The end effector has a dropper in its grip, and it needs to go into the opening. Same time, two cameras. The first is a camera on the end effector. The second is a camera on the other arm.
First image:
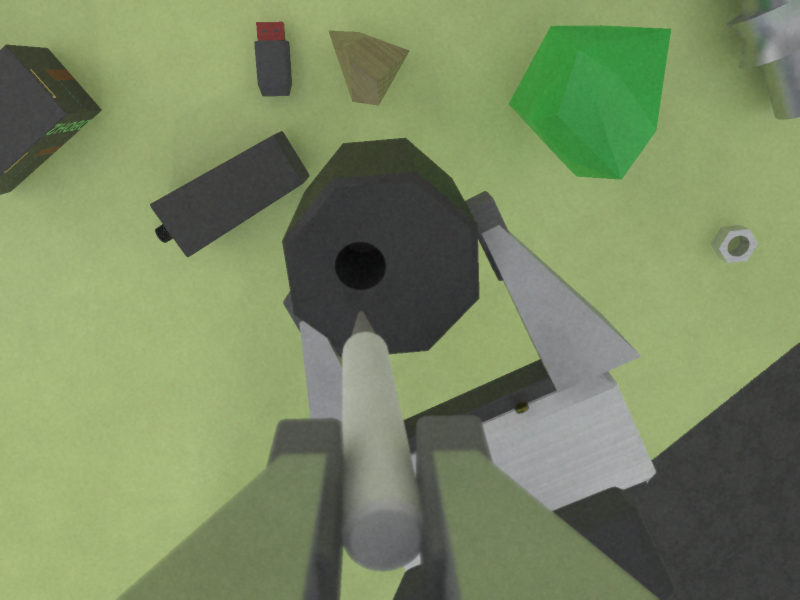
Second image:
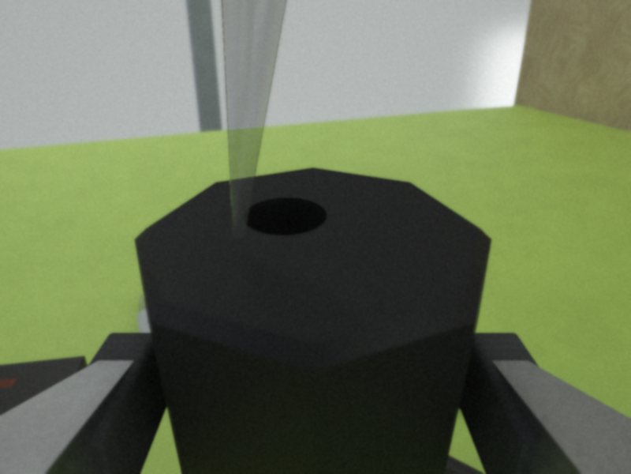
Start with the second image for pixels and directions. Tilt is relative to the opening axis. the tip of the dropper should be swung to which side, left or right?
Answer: right
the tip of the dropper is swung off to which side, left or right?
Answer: left
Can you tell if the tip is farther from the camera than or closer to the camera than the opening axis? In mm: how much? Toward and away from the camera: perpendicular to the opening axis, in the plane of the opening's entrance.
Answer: closer, 11.3 mm
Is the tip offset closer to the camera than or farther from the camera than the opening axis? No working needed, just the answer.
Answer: closer
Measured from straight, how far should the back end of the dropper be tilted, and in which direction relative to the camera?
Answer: 6°, toward the camera
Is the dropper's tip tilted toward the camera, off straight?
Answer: Yes.
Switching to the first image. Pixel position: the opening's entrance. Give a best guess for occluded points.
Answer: (360, 266)
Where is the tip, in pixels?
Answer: (361, 313)
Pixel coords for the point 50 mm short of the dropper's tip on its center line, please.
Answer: (368, 378)
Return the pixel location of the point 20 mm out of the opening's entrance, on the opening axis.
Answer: (358, 293)
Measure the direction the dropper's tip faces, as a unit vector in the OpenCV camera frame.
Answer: [-0.09, -0.25, 0.97]
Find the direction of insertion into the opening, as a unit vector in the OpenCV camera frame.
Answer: [-0.03, -0.40, 0.92]
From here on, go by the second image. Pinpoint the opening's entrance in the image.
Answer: (285, 215)
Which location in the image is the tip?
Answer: (238, 235)
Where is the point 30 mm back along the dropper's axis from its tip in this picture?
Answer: (252, 14)
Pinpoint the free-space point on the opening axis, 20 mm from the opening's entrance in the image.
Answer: (281, 98)
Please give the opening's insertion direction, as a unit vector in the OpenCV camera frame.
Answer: [0.00, 0.87, 0.49]
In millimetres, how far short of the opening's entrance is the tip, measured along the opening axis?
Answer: 2.7 mm
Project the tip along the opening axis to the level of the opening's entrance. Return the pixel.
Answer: (239, 251)
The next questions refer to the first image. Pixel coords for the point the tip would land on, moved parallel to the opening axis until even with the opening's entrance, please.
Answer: (361, 310)
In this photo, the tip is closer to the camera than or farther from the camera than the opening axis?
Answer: farther
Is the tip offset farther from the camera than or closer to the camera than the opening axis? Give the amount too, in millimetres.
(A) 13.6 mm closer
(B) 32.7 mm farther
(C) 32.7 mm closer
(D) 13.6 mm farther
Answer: D
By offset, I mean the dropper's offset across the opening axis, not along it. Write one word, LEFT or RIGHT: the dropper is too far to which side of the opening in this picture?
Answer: RIGHT
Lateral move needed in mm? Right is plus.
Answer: -0.9 mm
